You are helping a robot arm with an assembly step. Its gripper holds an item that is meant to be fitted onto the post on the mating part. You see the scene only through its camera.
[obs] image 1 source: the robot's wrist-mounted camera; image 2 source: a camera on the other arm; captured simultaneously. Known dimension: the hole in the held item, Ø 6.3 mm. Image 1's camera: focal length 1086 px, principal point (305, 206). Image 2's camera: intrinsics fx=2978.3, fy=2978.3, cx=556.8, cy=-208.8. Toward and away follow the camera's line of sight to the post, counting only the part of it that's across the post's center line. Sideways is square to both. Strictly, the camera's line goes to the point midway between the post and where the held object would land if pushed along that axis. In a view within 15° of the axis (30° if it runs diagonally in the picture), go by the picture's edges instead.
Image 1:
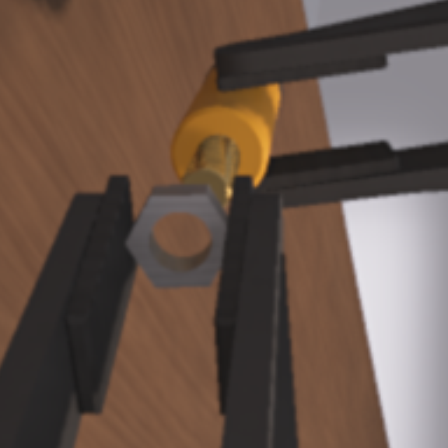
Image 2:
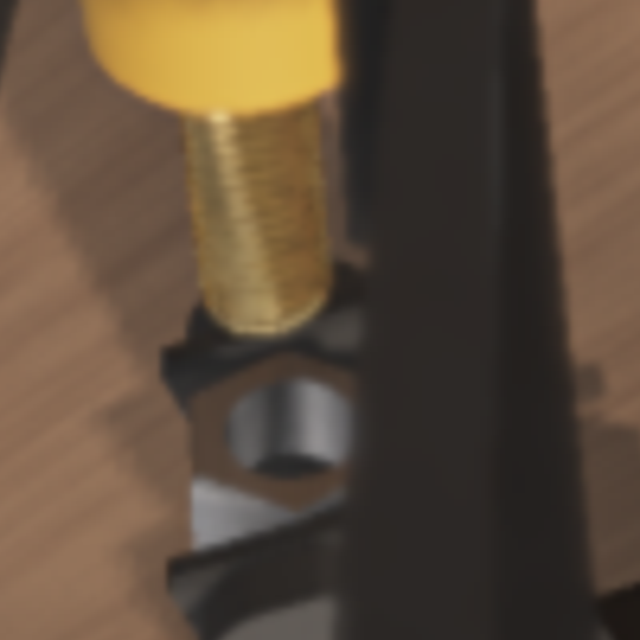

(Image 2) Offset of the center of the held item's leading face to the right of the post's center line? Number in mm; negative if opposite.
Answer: 0.5
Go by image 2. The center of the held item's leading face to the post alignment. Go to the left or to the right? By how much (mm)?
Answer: 0.5 mm left
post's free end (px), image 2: (265, 285)
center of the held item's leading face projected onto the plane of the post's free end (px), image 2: (275, 267)
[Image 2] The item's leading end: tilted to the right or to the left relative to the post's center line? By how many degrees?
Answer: 3° right
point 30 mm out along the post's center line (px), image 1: (168, 287)
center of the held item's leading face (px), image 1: (183, 228)
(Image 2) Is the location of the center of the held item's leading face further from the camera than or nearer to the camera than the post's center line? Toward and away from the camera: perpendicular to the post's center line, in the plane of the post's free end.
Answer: further
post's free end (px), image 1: (204, 192)
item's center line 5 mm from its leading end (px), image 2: (292, 500)
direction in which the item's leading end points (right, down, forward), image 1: [-0.05, -0.25, 0.97]
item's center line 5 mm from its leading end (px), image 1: (180, 241)
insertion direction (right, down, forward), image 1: [0.02, -0.29, 0.96]
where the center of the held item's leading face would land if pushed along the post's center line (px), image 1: (195, 196)
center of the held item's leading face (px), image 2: (290, 429)
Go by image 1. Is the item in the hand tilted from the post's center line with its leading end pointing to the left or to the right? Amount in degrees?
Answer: 3° left
